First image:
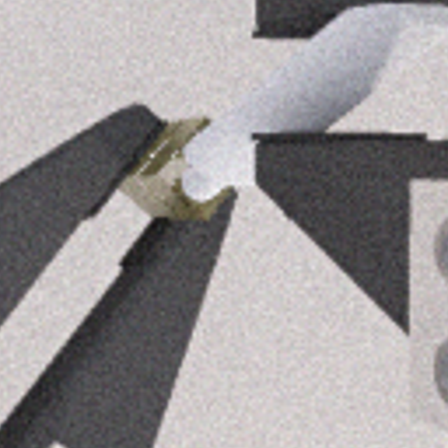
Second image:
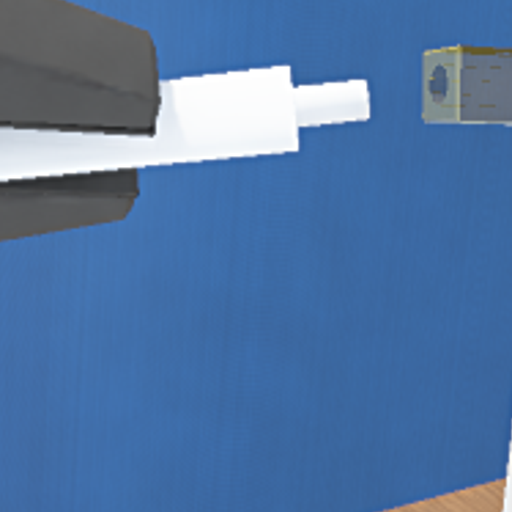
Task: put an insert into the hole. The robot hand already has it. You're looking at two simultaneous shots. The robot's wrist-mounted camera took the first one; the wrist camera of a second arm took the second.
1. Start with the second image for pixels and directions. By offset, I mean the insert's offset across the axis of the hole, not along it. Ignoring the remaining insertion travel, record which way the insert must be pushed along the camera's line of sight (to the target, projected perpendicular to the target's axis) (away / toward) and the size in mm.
Away, 4.9 mm
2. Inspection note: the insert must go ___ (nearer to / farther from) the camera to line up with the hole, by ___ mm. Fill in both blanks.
Farther from, 4.9 mm
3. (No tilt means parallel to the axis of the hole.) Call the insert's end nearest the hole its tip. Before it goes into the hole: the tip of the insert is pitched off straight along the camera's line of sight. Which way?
Toward the lens
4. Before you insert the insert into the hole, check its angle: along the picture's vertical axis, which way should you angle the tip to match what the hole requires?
Down
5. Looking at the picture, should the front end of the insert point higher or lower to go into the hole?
lower
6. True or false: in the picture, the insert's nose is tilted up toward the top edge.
True
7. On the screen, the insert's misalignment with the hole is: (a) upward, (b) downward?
(b) downward
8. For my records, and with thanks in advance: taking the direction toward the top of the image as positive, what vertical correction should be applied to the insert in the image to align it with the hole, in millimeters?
+2.1 mm
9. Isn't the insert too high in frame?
No
